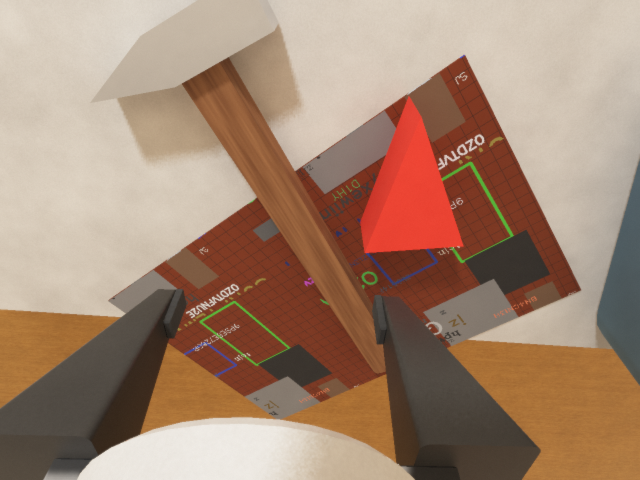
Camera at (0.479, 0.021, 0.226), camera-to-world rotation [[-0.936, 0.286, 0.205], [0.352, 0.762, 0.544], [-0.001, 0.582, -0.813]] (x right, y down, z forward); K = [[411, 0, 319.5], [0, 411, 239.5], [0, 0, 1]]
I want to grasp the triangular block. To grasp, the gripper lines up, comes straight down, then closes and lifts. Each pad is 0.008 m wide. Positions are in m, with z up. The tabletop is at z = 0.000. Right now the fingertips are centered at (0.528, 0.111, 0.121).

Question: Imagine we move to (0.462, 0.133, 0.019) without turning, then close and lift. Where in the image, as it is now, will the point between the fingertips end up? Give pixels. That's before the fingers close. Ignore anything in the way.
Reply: (420, 167)

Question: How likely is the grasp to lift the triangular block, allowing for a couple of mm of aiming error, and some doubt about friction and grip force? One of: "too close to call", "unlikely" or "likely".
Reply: likely
